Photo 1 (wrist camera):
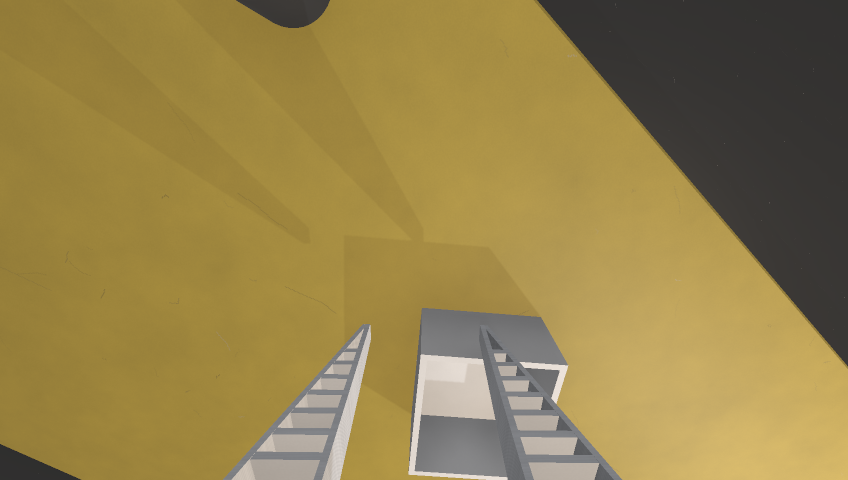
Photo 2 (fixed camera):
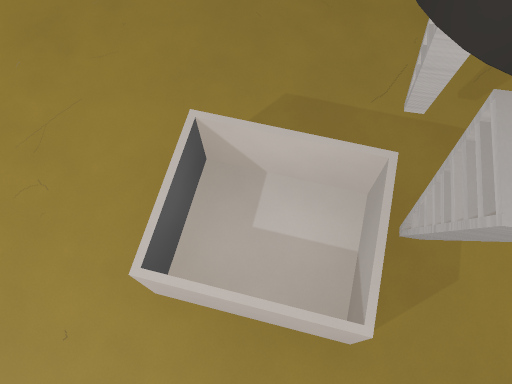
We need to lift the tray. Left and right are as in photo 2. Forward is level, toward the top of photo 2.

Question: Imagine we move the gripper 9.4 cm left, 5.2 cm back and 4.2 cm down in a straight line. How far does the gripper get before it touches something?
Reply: About 0.9 cm
